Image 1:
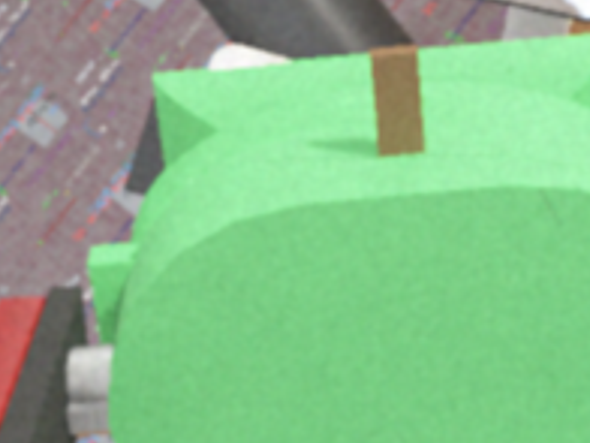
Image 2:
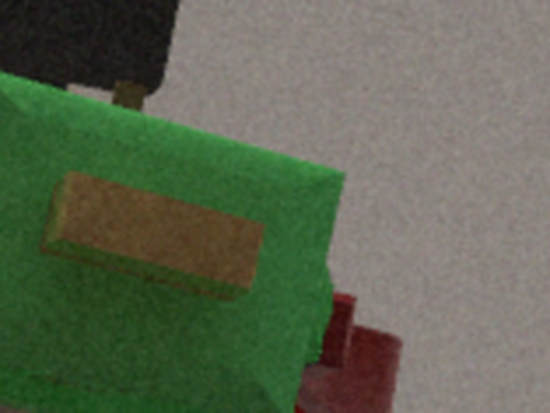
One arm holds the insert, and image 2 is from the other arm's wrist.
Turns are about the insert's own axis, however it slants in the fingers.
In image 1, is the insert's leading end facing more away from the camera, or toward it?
Away
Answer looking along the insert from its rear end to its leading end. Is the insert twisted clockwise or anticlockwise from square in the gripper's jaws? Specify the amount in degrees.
3 deg anticlockwise
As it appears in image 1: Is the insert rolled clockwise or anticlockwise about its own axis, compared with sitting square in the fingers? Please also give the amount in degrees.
3 deg anticlockwise
